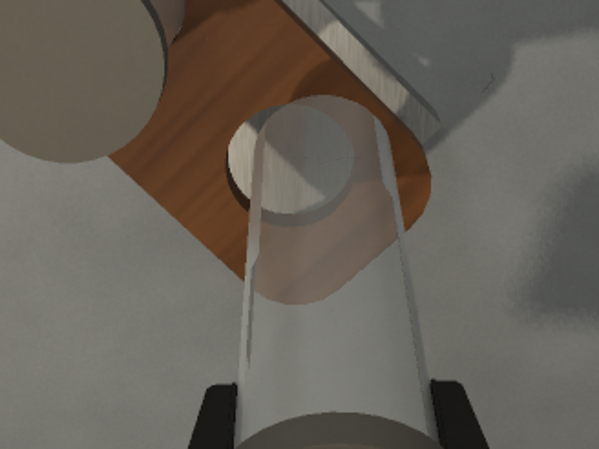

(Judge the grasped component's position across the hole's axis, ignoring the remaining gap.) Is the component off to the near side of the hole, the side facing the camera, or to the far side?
near
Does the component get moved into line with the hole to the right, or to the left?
left
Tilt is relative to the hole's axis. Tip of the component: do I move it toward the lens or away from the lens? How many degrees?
Away from the lens, 10.0°
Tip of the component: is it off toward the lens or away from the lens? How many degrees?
Toward the lens, 10.0°
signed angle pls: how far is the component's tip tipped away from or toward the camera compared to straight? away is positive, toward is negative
-10.0°
